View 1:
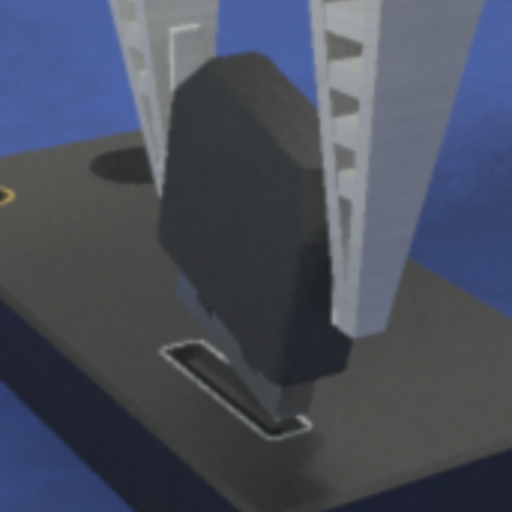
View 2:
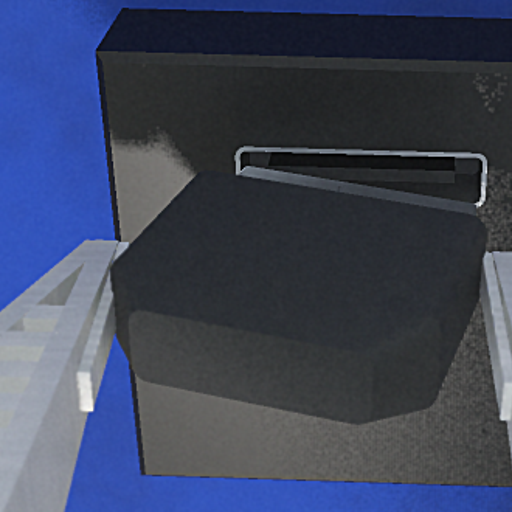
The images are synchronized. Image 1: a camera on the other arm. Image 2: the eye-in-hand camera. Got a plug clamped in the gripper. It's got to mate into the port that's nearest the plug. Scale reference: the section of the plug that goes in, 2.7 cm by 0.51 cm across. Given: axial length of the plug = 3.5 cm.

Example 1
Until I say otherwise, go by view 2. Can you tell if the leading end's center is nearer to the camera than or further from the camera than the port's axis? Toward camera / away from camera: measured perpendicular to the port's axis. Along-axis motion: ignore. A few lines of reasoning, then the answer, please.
View 2: leading end at [358, 203], port at [361, 177]
View 1: leading end at [240, 352], port at [232, 387]
Let g be the gap along the axis, d the offset away from view 2's camera, and s the offset to the right in view 2
s ≈ 0.0 mm
In view 2 it looks 3.0 mm out along the axis: 0.43 g + 0.9 d = 3.0
In view 1 it looks 4.4 mm out along the axis: 0.88 g + 0.21 d + 0.42 s = 4.4
Solving: g = 4.7 mm, d = 1.1 mm
=> Further

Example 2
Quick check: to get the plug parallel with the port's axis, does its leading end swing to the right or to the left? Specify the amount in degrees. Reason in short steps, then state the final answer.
Leading end at [358, 203]
30 mm back along its center line: [265, 341]
If it were straight, that would be at [342, 348]
The difference has a component of 77.2 px to the left
At about 10.76 px/mm, that's 77.2 / 10.76 = 7.2 mm
Its tail end leans asin(7.2 / 30) = 14° that way, so its leading end points to the right
=> Left, 14 degrees

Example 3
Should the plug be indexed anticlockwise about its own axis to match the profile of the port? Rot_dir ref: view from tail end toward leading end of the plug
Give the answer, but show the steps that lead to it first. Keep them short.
Across its leading end, its midline runs from [245, 184] to [475, 223]
Matched to the port, that would run from [245, 187] to [475, 220]
So it's rolled about 2° clockwise
=> Yes

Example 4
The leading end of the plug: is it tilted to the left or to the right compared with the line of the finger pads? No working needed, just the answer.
Right

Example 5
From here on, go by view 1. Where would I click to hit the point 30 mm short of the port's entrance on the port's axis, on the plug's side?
[234, 158]

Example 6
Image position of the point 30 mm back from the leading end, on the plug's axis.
[275, 143]

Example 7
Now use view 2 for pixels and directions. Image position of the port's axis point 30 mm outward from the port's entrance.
[345, 313]

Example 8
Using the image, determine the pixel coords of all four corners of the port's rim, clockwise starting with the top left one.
[239, 150], [483, 157], [480, 203], [241, 196]

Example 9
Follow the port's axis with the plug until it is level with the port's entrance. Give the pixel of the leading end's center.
[360, 185]

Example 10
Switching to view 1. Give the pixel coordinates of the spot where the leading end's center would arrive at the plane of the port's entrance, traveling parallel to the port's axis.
[239, 385]
